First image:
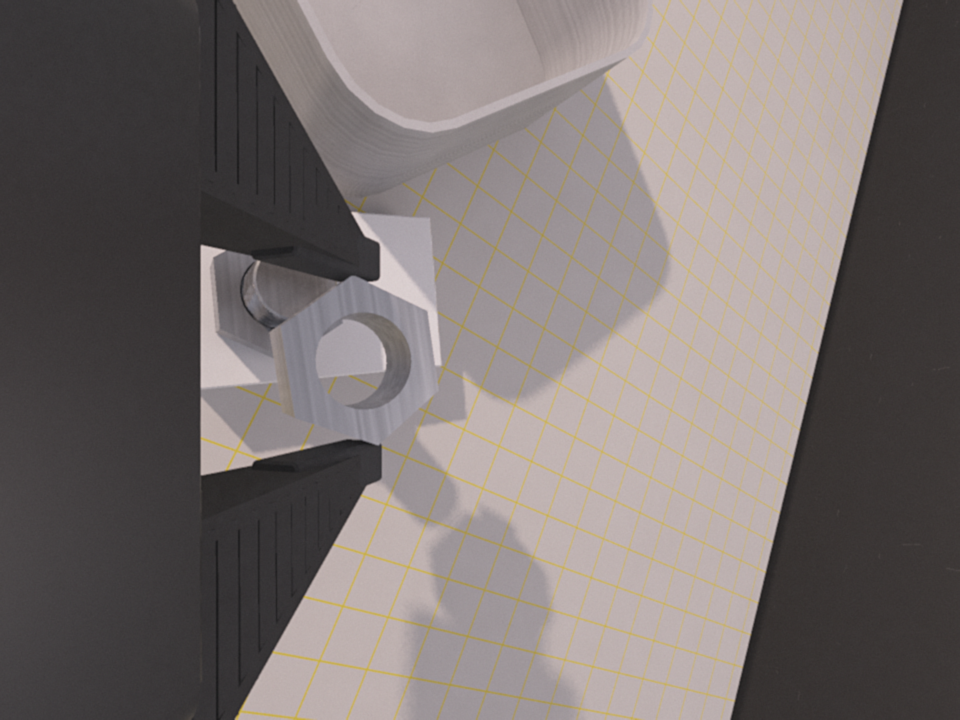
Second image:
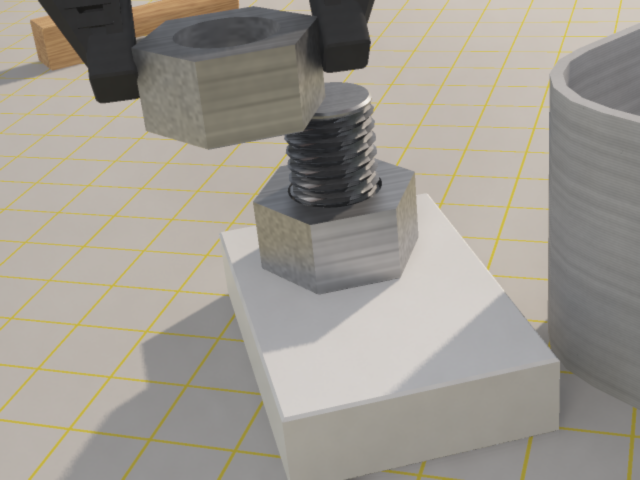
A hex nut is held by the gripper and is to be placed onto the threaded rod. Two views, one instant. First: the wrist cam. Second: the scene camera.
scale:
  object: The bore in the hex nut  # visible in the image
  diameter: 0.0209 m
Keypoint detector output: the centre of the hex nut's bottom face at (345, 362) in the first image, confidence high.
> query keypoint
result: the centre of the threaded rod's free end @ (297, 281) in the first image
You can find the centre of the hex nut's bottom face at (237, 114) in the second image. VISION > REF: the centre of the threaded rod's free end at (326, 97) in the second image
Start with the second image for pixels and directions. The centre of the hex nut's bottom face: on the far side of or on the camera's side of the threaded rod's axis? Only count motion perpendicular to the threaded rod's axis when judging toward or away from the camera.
camera's side
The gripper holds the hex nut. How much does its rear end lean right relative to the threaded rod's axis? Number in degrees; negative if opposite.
0
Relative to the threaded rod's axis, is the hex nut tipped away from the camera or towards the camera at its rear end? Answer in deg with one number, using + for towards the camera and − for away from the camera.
-1
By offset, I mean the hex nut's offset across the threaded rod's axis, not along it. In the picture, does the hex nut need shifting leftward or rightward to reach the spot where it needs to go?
It needs shifting rightward.
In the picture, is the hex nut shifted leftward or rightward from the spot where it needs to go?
It's shifted leftward.
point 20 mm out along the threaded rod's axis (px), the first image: (316, 266)
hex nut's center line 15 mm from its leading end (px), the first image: (363, 361)
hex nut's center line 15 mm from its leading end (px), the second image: (227, 41)
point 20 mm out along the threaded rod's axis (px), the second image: (317, 4)
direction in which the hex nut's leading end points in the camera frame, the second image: [0.09, 0.89, 0.45]
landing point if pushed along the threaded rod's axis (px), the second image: (239, 128)
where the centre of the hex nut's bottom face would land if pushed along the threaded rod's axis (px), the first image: (341, 362)
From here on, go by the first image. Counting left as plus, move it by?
10.7 mm
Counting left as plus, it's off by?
-10.7 mm
